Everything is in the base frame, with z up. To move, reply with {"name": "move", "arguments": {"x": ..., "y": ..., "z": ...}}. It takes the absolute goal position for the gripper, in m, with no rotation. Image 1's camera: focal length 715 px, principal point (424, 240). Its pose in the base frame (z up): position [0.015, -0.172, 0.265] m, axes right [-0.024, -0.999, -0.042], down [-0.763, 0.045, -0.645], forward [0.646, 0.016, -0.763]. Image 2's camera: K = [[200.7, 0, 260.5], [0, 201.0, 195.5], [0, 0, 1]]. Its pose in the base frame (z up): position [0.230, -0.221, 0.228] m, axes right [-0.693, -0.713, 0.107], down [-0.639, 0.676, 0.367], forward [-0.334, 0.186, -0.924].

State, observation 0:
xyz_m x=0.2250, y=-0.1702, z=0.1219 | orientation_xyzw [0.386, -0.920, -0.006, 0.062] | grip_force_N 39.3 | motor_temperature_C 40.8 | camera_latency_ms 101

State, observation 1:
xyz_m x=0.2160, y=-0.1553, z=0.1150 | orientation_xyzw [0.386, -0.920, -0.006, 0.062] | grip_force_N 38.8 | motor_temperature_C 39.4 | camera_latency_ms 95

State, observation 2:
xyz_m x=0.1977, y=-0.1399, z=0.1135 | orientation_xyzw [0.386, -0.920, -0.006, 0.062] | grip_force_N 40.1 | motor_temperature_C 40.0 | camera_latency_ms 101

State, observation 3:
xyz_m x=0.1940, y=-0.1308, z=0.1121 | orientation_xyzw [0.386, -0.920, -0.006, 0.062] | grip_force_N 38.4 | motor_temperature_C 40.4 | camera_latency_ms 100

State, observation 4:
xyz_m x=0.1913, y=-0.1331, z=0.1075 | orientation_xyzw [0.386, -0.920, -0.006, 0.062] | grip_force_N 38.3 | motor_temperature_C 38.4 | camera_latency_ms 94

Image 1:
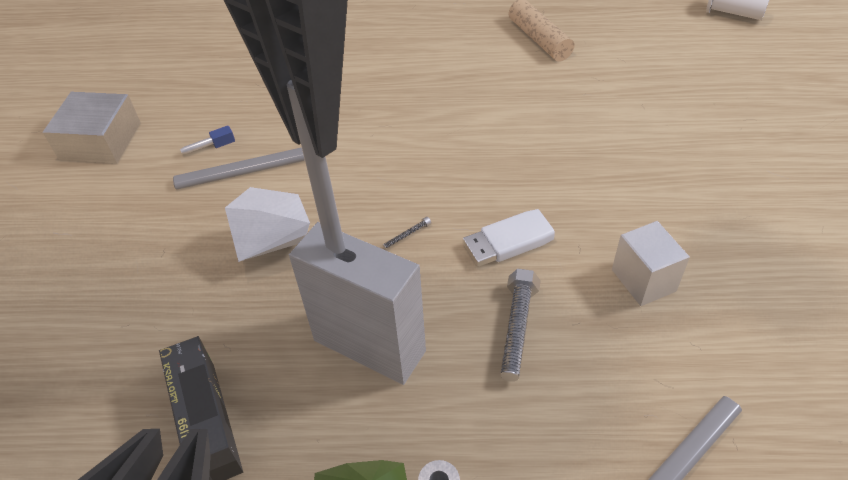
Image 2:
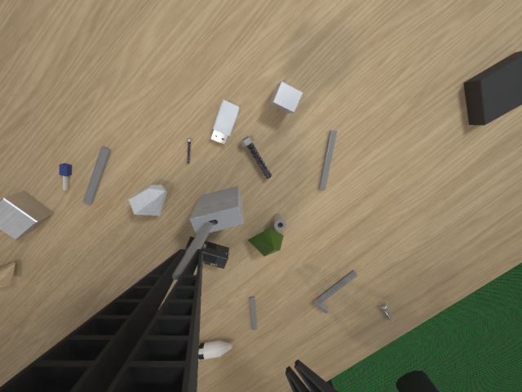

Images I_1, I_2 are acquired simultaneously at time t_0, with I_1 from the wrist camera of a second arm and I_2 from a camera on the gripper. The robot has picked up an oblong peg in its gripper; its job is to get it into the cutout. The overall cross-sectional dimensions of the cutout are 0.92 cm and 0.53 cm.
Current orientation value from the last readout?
[0.386, -0.920, -0.006, 0.062]

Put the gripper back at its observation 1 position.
{"name": "move", "arguments": {"x": 0.2160, "y": -0.1553, "z": 0.1150}}

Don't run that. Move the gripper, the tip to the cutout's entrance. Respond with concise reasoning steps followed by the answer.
Now at x=0.1913, y=-0.1331, z=0.1075
Move by x=-0.0022, y=-0.0033, z=-0.0014
x: 0.1913 - 0.0022 = 0.1891
y: -0.1331 - 0.0033 = -0.1364
z: 0.1075 - 0.0014 = 0.1061
Final answer: {"name": "move", "arguments": {"x": 0.1891, "y": -0.1364, "z": 0.1061}}
